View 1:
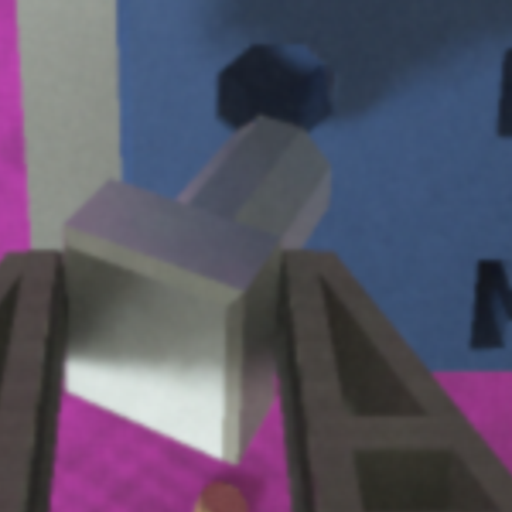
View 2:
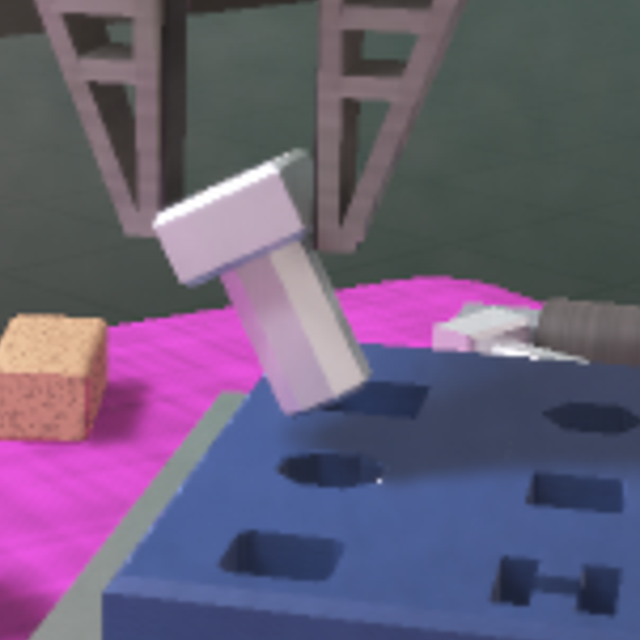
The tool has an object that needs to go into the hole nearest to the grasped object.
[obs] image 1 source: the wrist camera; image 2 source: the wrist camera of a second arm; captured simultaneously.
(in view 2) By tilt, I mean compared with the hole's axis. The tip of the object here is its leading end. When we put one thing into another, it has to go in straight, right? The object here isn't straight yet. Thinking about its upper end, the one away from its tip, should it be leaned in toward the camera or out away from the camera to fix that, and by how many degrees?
In toward the camera, 9.6 degrees.

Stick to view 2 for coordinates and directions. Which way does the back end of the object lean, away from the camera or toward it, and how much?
Away from the camera, 9.6 degrees.

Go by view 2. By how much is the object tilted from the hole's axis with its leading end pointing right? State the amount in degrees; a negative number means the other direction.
+26.8

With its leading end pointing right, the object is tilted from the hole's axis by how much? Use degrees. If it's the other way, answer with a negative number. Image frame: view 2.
+26.8

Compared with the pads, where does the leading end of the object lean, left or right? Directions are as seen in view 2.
Right

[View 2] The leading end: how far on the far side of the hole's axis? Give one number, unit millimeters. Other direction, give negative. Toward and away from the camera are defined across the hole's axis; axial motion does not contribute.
-1.7

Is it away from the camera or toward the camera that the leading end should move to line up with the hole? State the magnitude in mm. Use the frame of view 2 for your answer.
Away, 1.7 mm

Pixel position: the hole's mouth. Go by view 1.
(276, 95)

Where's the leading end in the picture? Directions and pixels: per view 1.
(283, 165)

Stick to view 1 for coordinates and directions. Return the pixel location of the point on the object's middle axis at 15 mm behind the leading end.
(218, 251)

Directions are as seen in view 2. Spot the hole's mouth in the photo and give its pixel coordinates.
(331, 468)

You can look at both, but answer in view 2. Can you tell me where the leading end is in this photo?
(330, 399)

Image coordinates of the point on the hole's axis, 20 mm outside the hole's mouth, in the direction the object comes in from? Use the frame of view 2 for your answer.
(336, 311)

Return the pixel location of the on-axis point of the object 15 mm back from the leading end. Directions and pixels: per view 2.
(278, 286)

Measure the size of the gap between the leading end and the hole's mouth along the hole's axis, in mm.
9.4 mm

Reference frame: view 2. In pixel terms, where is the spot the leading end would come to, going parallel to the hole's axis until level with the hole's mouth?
(328, 472)

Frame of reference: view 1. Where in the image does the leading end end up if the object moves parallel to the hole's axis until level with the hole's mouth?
(275, 109)
